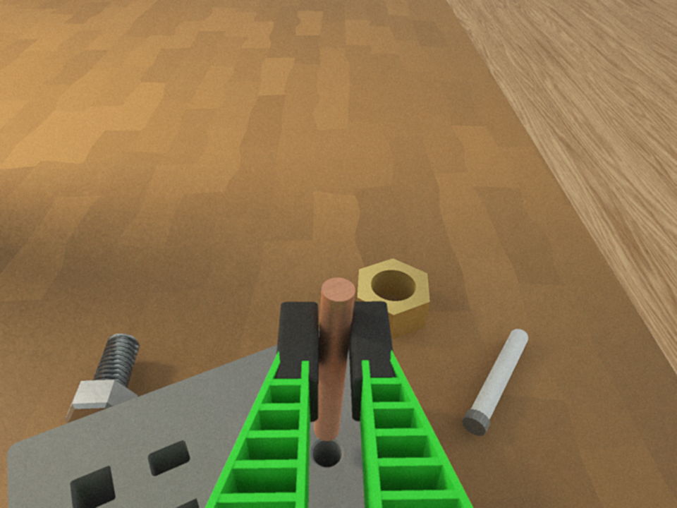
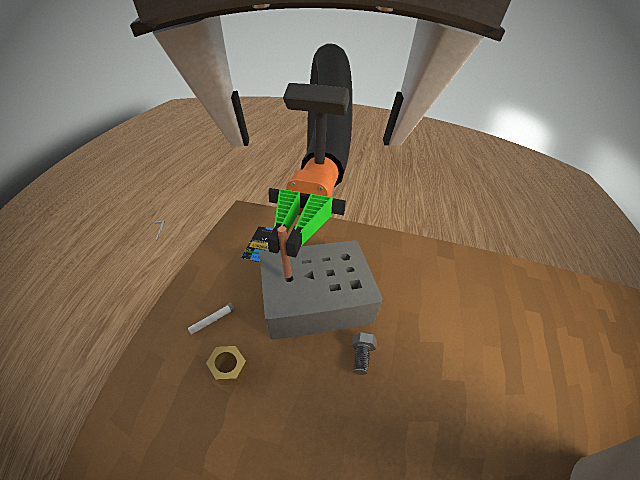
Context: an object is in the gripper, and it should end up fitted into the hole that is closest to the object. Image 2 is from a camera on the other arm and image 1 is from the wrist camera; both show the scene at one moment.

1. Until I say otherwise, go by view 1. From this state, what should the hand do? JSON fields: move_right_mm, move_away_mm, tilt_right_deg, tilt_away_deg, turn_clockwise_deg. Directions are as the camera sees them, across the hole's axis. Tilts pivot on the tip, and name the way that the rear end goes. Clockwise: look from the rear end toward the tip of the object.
{"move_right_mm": 0.2, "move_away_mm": -3.4, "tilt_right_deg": -3, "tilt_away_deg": 0, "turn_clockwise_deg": 0}
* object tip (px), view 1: [326, 429]
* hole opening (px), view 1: [327, 452]
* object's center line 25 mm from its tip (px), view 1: [330, 386]
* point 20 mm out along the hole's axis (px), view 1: [327, 420]
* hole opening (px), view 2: [288, 278]
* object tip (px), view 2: [287, 275]
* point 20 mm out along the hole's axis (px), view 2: [288, 266]
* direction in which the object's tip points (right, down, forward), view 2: [0.00, 0.75, 0.66]
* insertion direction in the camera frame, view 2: [-0.04, 0.74, 0.67]
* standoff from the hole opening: 9.1 mm
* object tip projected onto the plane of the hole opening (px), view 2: [288, 280]
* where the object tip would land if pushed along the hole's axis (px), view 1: [326, 443]
